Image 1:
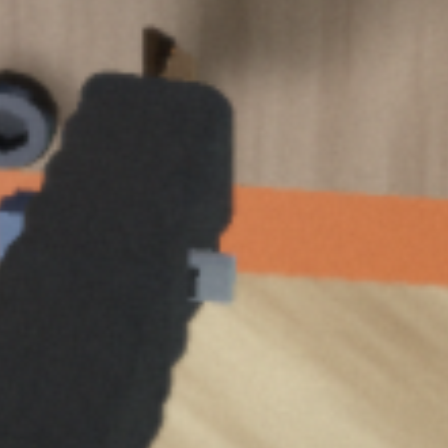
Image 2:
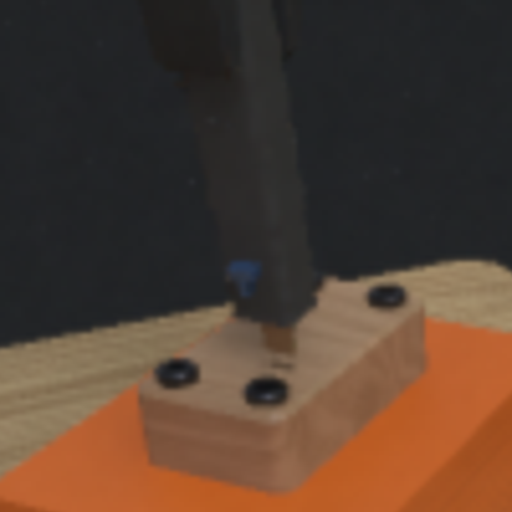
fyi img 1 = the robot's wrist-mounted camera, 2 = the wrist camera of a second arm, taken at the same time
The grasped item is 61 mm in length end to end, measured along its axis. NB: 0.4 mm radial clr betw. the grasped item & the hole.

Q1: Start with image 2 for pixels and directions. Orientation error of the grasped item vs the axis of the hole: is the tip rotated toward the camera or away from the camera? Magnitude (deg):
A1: Away, 5°

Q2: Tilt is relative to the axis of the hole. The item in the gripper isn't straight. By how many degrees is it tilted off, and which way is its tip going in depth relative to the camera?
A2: 5°, tip away from the camera

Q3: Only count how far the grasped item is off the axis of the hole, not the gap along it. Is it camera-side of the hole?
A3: No.

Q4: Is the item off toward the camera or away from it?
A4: away

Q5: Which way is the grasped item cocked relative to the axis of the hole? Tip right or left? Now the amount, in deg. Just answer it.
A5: Right, 4°

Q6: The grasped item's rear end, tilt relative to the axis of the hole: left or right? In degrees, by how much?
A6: Left, 4°

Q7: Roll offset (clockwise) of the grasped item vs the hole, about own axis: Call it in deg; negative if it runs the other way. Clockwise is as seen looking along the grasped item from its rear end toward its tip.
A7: 0
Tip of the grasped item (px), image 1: (185, 83)
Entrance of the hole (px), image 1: (159, 68)
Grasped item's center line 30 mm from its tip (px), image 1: (62, 386)
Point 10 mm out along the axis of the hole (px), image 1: (138, 158)
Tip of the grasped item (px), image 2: (283, 350)
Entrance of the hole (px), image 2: (278, 365)
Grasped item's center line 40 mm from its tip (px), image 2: (241, 114)
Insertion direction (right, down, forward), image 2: [0.00, 0.85, 0.53]
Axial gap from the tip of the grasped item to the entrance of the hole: 2 mm
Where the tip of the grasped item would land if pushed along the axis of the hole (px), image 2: (284, 359)
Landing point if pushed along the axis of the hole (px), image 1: (188, 69)

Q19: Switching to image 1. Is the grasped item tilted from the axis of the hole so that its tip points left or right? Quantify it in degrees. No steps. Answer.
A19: Right, 6°
